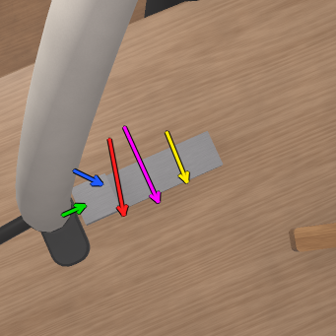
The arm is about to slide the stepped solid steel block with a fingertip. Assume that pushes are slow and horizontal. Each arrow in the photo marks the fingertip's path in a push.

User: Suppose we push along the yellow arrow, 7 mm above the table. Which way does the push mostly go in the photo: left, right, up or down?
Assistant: down

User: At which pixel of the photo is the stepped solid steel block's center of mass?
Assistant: (129, 185)

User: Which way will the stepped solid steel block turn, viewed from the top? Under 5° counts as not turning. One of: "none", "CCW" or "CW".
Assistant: CW
